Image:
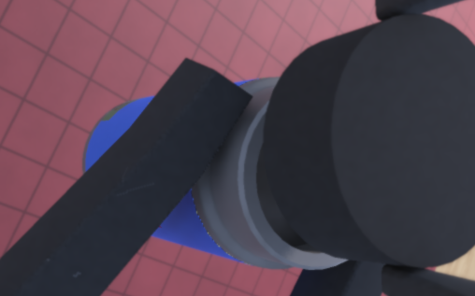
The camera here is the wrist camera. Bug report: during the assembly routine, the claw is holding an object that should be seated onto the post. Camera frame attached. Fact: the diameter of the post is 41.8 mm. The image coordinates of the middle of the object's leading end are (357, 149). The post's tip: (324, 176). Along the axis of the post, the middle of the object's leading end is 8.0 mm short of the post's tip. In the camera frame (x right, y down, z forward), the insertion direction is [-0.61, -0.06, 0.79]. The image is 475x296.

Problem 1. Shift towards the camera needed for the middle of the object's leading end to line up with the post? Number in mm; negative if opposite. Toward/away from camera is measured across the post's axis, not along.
2.7
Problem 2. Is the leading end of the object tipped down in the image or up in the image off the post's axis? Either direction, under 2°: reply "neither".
Down
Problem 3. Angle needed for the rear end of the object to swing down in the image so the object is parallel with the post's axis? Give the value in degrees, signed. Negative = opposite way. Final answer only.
4
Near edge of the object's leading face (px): (262, 143)
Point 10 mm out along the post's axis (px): (352, 178)
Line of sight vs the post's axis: 36°
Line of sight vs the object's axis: 40°
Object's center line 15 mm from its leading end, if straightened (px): (405, 149)
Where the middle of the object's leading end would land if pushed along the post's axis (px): (334, 148)
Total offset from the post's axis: 6.7 mm
